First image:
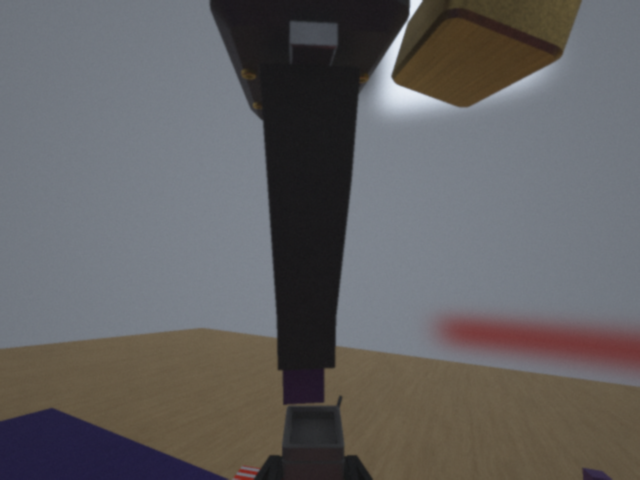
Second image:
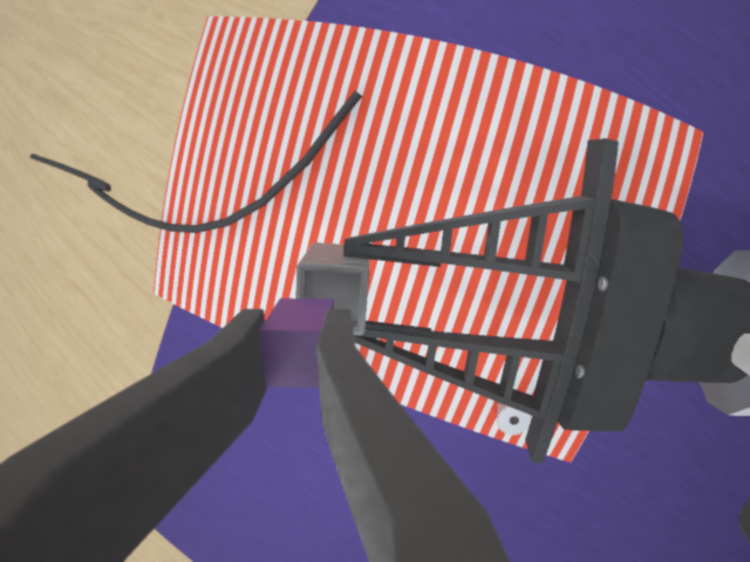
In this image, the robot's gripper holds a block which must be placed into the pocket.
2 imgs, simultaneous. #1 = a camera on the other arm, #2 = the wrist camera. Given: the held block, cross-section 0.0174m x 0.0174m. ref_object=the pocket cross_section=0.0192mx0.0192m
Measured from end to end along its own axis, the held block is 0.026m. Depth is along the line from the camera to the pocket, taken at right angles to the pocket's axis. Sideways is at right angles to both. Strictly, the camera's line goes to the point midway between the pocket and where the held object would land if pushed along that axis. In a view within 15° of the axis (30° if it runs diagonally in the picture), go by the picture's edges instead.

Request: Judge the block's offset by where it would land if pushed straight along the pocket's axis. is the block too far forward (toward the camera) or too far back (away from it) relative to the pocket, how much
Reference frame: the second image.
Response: too far back, 6.2 mm
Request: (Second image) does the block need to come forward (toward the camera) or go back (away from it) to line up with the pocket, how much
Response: forward, 6.2 mm
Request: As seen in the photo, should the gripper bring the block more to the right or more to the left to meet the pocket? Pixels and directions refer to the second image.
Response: It should bring it more to the right.
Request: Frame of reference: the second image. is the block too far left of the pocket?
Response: yes
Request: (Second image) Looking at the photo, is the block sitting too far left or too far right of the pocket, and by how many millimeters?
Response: Too far left, 4.8 mm
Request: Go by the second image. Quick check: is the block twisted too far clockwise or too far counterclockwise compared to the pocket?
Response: counterclockwise
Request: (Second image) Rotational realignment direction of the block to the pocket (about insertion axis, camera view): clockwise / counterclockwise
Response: clockwise
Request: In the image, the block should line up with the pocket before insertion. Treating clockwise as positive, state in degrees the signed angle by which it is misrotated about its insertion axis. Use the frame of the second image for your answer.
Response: -5°
